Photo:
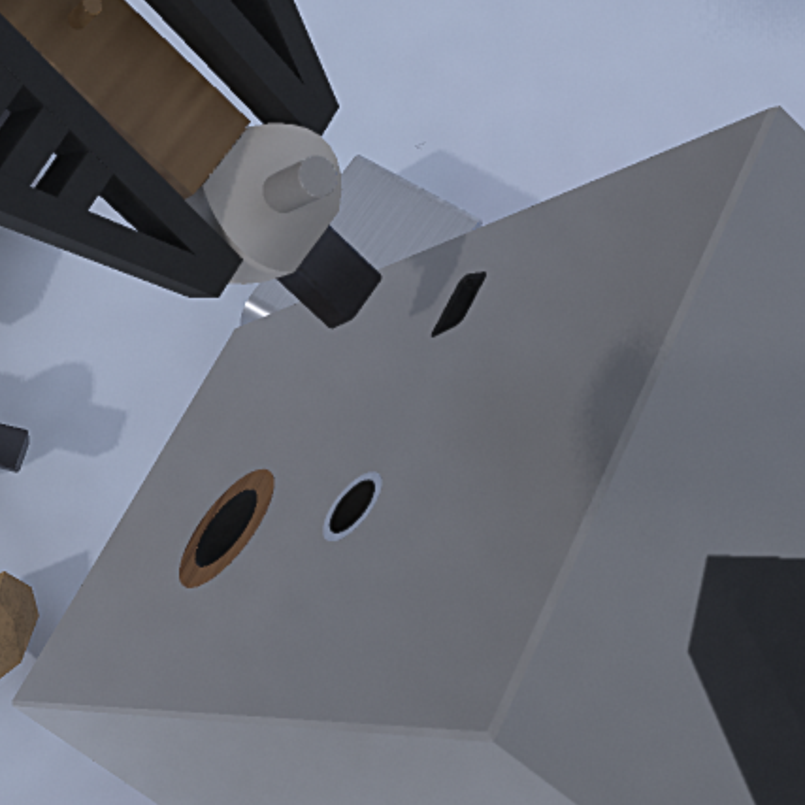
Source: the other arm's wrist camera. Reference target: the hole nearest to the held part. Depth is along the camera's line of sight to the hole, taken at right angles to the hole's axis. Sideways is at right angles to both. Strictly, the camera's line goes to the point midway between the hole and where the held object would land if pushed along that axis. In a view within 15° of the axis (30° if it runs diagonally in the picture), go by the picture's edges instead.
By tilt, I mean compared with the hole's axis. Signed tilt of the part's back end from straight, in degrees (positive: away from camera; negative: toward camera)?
+2°

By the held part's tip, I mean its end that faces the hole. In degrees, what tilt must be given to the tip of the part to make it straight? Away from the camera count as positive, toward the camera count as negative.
+2°

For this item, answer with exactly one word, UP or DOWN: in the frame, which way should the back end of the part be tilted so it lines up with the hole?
DOWN

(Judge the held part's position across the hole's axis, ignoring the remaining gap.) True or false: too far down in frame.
True

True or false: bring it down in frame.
False
